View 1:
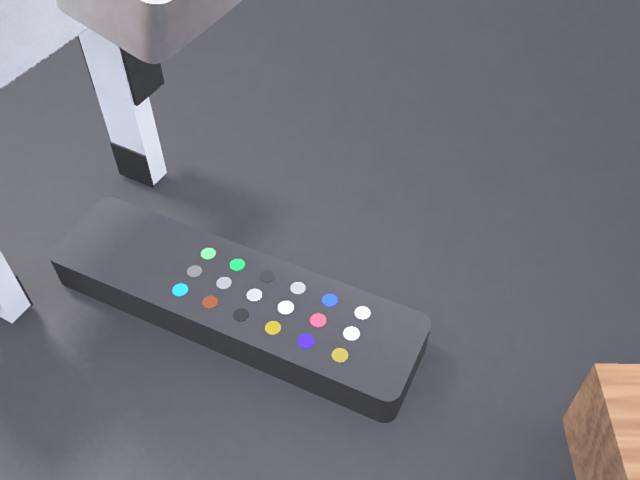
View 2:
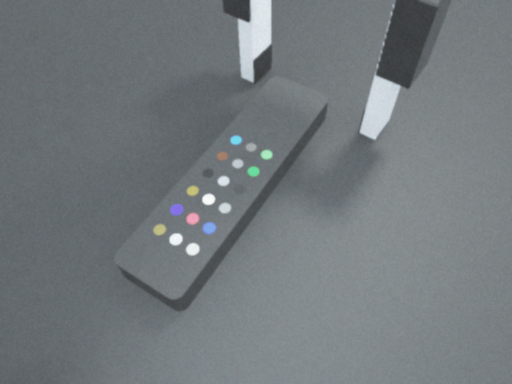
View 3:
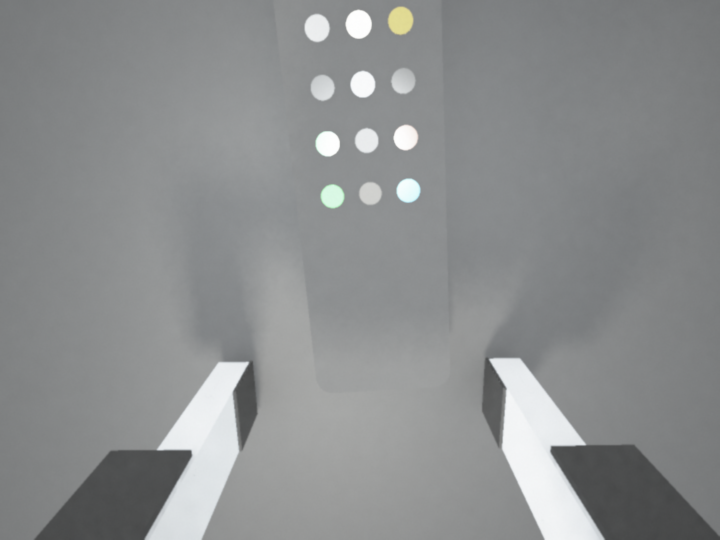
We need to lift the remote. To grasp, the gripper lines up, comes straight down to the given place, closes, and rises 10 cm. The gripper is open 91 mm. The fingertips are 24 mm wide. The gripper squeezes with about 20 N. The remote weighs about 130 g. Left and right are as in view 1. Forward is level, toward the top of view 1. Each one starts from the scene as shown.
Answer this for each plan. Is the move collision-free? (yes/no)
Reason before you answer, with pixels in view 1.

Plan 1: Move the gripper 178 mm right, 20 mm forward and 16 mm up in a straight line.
Path of the gripper's tip: (80, 234) to (420, 183)
Height above the table: 2 mm to 19 mm
After 30 mm, a finger hits the remote at (53, 261).
Answer: no

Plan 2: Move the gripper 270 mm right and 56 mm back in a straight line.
Path of the gripper's tip: (80, 234) to (629, 321)
Height above the table: 2 mm to 2 mm
After 64 mm, a finger hits the remote at (113, 286).
Answer: no

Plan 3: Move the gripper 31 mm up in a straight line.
Path of the gripper's tip: (80, 234) to (63, 191)
Height above the table: 2 mm to 33 mm
Nothing is in the way.
Answer: yes
